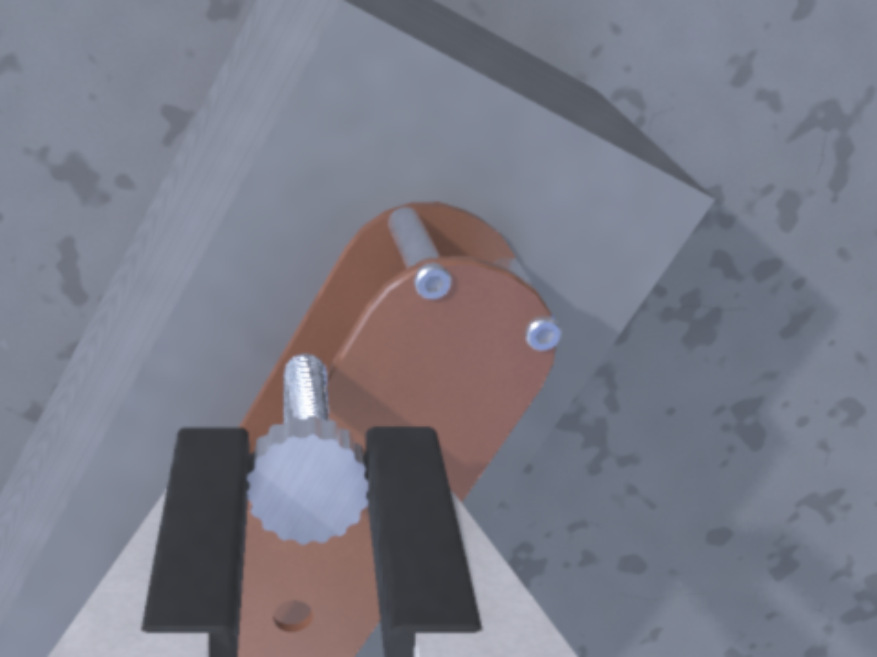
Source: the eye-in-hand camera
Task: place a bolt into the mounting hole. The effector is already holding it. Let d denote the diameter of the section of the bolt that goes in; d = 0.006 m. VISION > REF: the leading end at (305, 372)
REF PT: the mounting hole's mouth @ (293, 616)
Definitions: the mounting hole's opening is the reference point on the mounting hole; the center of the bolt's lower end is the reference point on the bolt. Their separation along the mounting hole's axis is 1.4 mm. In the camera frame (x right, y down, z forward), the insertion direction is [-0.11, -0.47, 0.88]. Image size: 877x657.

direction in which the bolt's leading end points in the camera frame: [0.00, -0.38, 0.93]
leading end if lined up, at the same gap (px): (294, 622)
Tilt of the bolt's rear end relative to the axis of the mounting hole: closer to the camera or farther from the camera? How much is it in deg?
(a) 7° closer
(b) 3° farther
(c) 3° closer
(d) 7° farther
a
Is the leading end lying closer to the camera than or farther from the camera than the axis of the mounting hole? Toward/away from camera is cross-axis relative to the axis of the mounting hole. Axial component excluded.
closer
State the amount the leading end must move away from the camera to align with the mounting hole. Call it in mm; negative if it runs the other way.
+44.1
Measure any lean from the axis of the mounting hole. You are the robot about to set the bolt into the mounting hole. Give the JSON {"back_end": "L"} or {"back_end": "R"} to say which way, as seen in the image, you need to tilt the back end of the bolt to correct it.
{"back_end": "R"}
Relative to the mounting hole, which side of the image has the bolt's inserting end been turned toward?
Right
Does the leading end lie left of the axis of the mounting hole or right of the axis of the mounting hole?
right
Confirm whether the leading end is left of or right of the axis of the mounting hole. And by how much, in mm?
right, 8.8 mm
